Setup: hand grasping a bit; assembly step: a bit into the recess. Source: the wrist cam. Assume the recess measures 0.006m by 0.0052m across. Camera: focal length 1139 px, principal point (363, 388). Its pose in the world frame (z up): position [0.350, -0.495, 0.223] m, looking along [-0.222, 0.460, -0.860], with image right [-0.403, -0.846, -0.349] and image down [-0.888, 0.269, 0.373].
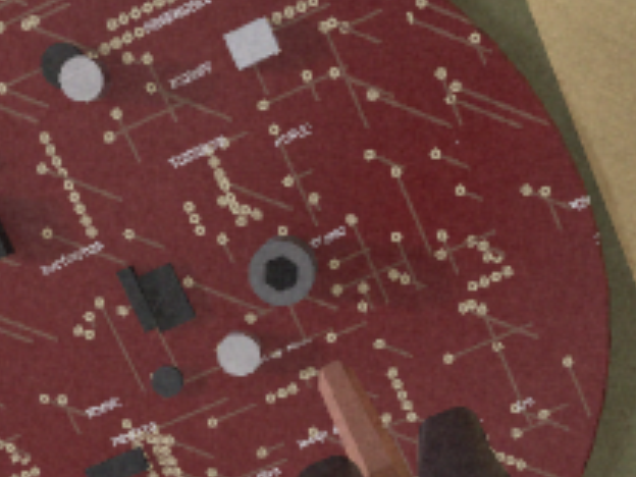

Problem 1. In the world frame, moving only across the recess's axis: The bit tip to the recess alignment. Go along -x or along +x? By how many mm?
+x, 14 mm
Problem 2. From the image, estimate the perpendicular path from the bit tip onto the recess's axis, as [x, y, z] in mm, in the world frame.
[13.7, 4.6, 1.6]
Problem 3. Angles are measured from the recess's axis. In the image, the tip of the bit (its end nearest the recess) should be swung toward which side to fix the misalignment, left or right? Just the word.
right
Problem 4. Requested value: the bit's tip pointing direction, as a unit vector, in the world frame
[0.13, 0.49, -0.86]
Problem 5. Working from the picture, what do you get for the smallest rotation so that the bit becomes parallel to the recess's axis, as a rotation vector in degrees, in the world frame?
[-10, 7, 2]
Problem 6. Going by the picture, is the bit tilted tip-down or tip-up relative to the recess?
tip-up
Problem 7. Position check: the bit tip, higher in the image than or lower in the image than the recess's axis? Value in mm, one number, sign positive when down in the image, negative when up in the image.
11
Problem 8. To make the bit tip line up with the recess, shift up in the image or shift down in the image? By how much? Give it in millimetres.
up, 11 mm
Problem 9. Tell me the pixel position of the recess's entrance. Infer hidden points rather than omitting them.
(281, 273)
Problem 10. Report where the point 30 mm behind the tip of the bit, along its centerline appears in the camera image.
(373, 455)
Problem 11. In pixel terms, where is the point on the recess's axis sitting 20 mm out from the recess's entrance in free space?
(264, 297)
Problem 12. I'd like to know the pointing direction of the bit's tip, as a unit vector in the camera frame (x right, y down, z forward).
[-0.17, -0.30, 0.94]
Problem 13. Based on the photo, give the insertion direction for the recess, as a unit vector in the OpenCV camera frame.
[0.04, -0.26, 0.96]
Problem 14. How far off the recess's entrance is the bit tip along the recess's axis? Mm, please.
Can't tell exactly from nearly end-on: probably 15 to 34 mm. A look from the side would settle it.
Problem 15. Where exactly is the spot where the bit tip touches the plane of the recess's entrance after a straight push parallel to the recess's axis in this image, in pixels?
(345, 341)
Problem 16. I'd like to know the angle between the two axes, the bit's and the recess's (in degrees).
12°
